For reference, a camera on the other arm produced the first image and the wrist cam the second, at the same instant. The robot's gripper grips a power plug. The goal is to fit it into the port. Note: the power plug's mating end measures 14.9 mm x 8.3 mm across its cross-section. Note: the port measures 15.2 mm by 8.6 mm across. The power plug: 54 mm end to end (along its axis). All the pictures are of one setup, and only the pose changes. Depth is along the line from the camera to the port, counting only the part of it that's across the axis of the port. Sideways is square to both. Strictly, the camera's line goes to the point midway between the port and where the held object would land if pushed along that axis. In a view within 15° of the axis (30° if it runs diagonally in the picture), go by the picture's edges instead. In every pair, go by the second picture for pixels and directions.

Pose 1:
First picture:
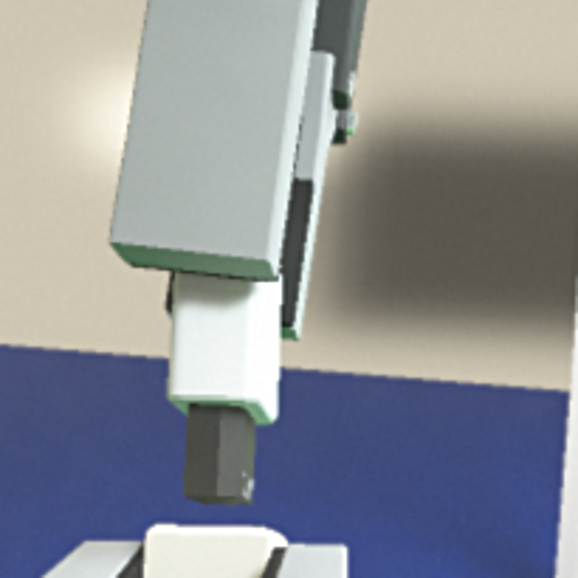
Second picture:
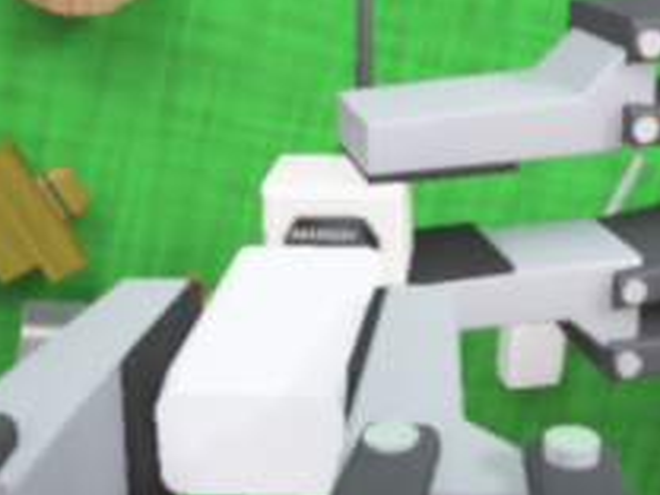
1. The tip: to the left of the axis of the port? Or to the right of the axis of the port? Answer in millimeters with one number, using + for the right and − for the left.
0.0
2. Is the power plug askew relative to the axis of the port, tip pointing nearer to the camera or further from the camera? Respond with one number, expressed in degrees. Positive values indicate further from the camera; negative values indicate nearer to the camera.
0
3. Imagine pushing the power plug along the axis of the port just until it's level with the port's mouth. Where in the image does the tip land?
(330, 243)

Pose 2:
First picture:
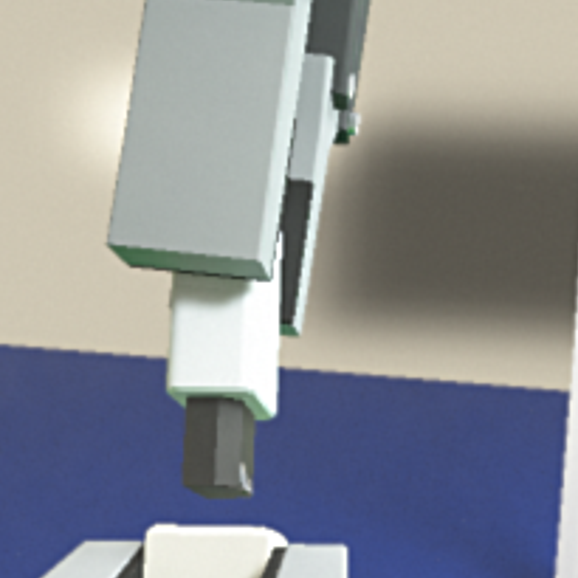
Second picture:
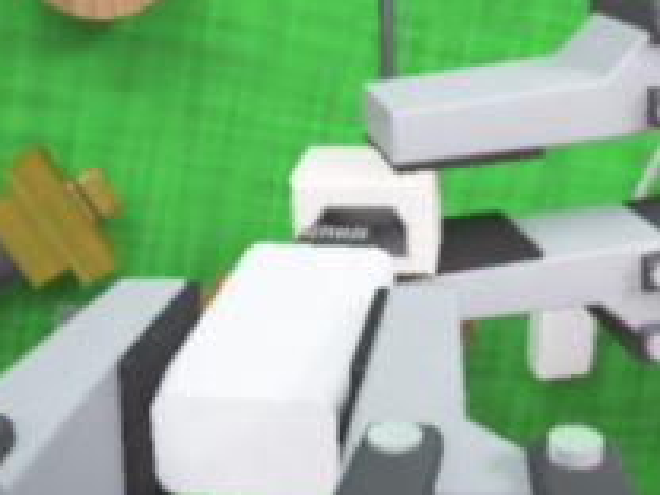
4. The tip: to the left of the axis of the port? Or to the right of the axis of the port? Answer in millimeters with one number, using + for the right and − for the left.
-2.3
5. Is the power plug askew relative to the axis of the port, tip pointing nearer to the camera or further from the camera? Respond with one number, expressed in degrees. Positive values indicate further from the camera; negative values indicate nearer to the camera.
-1
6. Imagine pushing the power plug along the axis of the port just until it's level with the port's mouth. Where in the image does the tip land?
(343, 236)
